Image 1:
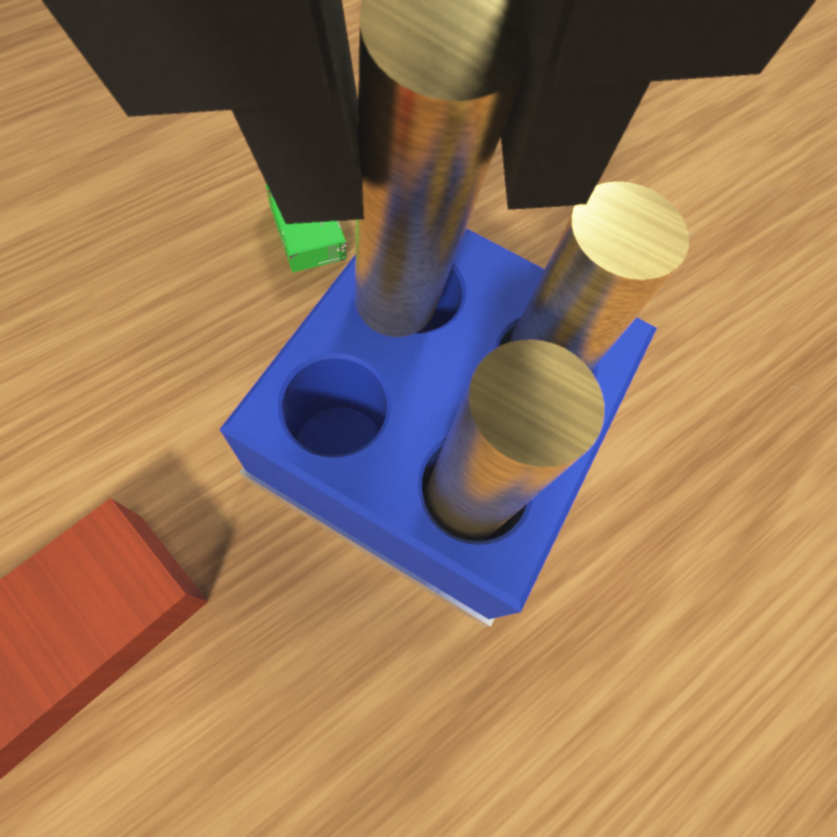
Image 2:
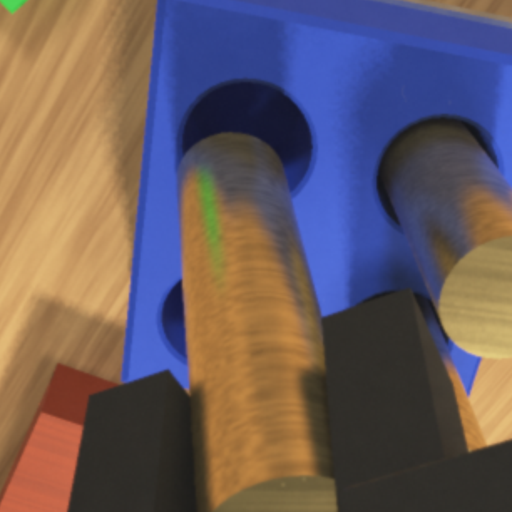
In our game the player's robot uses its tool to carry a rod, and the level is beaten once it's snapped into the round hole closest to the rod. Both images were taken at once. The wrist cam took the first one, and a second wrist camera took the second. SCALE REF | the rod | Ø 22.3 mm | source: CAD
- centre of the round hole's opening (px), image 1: [415, 288]
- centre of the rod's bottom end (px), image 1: [395, 298]
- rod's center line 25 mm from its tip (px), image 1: [404, 256]
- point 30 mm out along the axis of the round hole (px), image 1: [426, 215]
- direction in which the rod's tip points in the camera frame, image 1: [-0.10, 0.20, 0.97]
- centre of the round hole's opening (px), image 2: [247, 148]
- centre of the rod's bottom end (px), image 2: [231, 182]
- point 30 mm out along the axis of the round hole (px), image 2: [249, 204]
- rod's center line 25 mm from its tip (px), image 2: [242, 250]
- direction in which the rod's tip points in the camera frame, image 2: [-0.18, -0.63, 0.76]
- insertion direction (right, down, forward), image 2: [-0.11, -0.50, 0.86]
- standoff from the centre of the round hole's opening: 2 mm
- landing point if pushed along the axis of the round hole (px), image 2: [231, 178]
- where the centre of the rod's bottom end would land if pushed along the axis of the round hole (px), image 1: [395, 302]
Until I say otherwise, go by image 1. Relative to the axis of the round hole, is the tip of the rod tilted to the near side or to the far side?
far side
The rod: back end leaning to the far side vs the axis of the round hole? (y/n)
no
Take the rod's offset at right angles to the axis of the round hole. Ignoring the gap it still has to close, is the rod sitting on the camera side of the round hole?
Yes
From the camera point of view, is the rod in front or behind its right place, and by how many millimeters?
In front, 5 mm
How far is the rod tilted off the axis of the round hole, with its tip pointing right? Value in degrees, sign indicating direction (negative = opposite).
-2.2
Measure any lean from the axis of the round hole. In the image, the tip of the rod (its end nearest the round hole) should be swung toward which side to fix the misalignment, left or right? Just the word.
right
